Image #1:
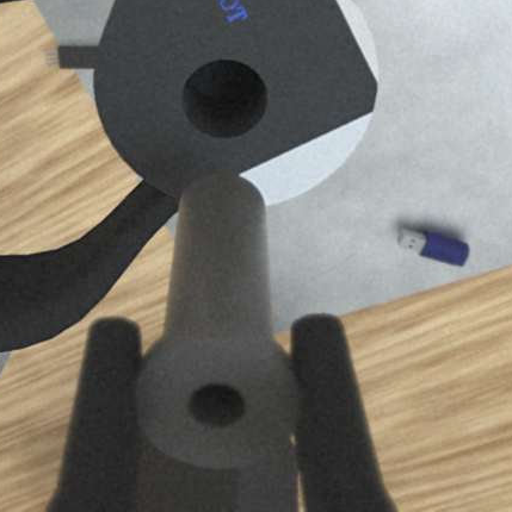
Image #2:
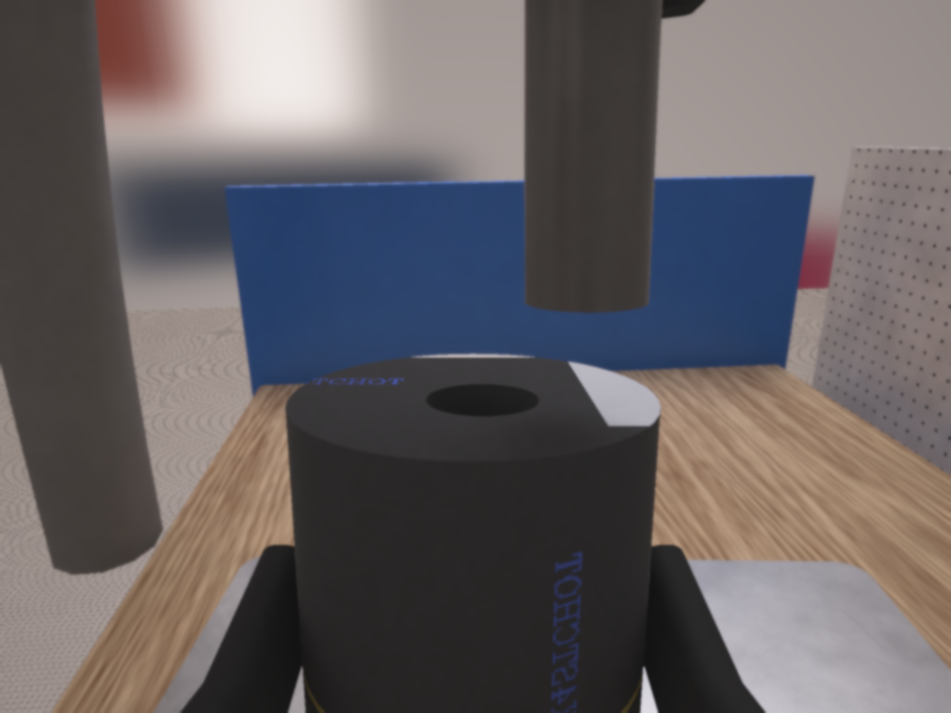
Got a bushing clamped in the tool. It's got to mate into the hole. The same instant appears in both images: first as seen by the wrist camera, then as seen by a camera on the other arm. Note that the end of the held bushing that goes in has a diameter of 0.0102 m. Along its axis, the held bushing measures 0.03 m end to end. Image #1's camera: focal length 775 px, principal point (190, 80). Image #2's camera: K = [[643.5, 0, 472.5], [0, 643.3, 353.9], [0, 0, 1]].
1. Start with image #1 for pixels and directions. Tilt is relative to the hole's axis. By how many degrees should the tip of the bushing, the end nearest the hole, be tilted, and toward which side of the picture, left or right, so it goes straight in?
2° to the left

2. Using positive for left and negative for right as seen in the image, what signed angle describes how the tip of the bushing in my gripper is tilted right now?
-2°

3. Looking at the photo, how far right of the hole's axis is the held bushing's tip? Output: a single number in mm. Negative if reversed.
-1

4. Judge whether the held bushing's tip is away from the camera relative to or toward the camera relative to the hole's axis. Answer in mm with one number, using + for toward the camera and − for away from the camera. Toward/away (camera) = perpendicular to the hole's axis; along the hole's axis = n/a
-10

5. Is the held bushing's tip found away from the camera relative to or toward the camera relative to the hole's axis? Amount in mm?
Away, 10 mm
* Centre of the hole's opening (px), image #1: (224, 99)
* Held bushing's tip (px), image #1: (222, 210)
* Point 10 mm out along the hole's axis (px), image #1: (226, 134)
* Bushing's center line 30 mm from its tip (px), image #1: (216, 402)
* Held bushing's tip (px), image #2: (585, 301)
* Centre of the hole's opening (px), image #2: (482, 398)
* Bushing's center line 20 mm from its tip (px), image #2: (591, 41)
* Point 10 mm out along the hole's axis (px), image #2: (482, 293)
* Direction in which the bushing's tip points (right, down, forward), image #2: [0.02, 0.97, 0.25]
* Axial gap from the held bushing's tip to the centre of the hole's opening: 10 mm
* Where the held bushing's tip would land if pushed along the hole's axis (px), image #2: (581, 415)
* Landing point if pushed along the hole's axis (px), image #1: (220, 169)
